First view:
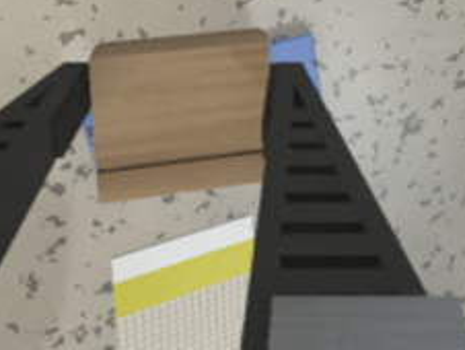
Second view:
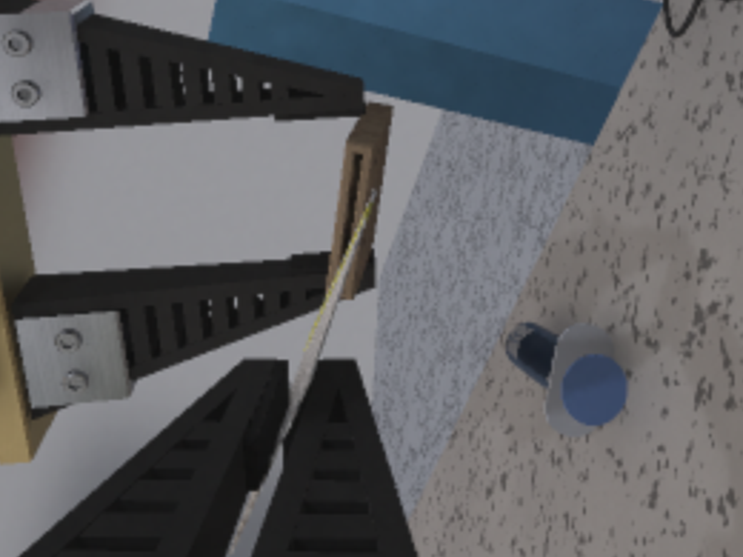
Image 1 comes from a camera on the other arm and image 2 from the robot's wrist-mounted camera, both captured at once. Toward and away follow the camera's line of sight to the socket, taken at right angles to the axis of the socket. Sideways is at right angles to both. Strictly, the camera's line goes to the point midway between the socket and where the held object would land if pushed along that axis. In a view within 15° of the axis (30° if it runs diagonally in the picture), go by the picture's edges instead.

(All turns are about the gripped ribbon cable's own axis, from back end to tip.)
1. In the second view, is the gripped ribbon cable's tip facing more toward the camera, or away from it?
Away
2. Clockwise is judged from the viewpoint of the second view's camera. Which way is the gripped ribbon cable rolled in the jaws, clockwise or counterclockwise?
Clockwise
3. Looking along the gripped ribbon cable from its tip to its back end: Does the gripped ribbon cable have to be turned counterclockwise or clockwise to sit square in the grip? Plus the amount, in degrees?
Clockwise, 24°
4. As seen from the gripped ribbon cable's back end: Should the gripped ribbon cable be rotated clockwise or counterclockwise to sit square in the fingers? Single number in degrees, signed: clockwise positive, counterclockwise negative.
-24
